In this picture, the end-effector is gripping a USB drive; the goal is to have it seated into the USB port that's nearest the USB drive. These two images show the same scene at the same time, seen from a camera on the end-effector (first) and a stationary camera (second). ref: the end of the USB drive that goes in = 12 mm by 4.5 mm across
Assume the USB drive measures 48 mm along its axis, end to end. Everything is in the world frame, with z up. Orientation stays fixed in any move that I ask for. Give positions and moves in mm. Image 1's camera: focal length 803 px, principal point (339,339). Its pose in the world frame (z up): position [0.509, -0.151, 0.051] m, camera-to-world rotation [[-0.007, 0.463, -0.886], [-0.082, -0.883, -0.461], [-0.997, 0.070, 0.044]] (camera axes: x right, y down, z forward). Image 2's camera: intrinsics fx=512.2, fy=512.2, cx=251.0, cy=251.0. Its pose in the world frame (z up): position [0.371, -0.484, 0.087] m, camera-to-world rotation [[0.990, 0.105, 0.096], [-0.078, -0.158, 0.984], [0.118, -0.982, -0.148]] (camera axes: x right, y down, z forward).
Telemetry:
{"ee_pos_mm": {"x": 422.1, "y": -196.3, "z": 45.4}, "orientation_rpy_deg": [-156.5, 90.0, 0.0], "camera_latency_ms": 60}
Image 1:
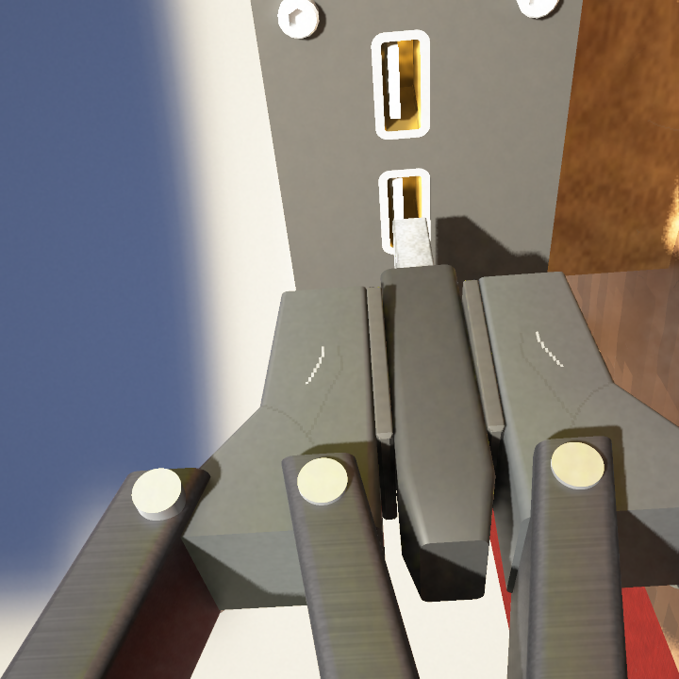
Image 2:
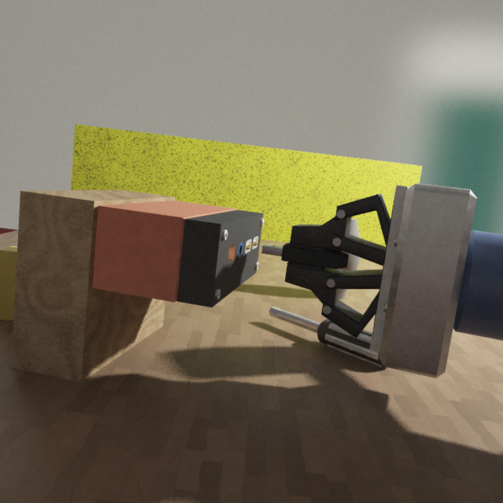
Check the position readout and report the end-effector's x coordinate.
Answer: 422.1 mm
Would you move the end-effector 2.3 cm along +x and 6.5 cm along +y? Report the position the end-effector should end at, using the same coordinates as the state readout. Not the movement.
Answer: {"x": 445.1, "y": -131.3, "z": 45.4}
